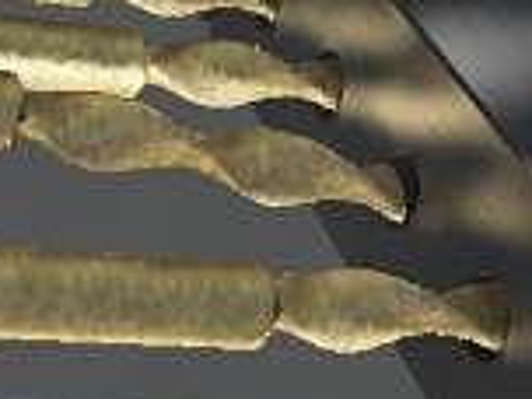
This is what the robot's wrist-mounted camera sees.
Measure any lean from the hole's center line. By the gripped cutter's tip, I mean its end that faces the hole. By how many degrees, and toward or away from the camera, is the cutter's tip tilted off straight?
3 degrees, away from the camera.
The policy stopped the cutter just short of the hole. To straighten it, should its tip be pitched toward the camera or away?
Its tip should be pitched toward the camera.
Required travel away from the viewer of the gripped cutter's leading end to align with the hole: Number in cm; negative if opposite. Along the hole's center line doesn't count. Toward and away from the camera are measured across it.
0.1
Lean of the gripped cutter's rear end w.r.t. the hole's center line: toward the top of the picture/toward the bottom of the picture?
Up
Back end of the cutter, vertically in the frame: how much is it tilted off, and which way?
6°, up
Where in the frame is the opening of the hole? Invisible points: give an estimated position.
(398, 189)
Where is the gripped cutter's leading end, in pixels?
(391, 192)
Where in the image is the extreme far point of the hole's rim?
(377, 188)
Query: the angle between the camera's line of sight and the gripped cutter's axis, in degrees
56
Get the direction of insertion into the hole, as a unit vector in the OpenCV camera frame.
[0.93, 0.11, 0.34]
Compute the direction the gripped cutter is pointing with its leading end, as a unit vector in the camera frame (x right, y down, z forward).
[0.90, 0.21, 0.38]
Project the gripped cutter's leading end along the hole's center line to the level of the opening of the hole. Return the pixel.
(402, 193)
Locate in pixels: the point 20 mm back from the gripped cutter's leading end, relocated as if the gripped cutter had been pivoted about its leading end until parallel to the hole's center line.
(241, 180)
